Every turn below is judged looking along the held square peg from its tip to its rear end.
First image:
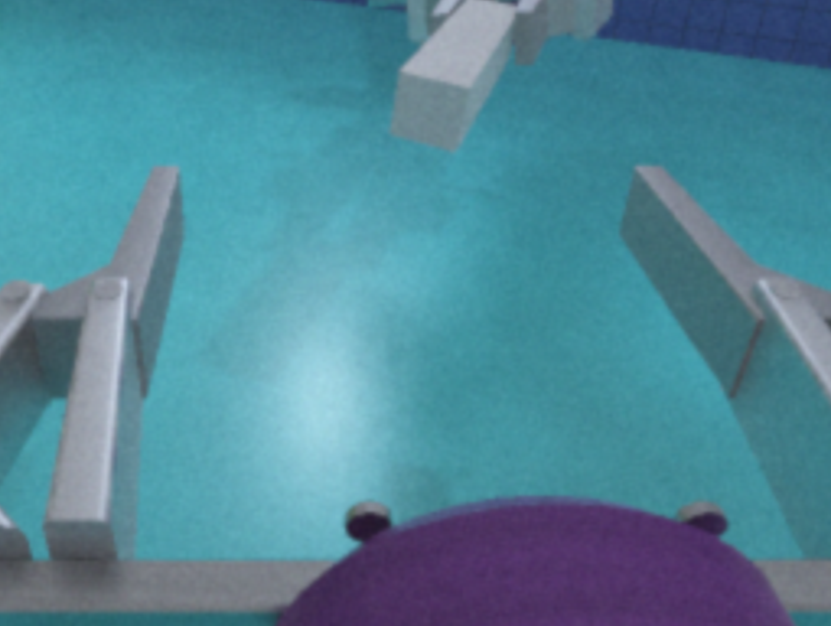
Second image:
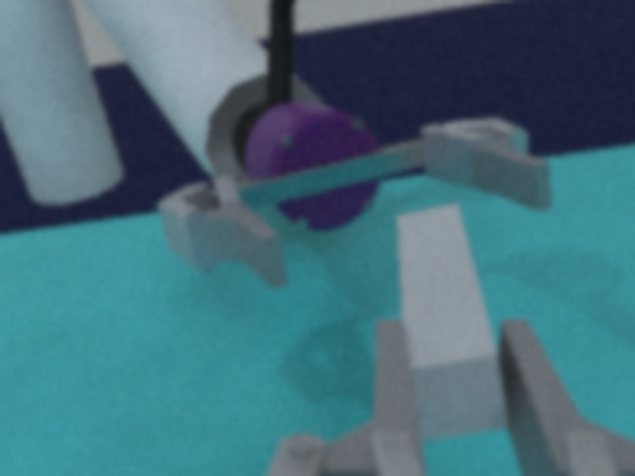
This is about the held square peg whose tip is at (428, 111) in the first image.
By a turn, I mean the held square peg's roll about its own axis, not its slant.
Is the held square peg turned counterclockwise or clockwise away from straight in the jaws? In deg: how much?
13° clockwise

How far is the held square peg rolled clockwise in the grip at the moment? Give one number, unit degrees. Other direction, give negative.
13

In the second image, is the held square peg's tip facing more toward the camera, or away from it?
Away
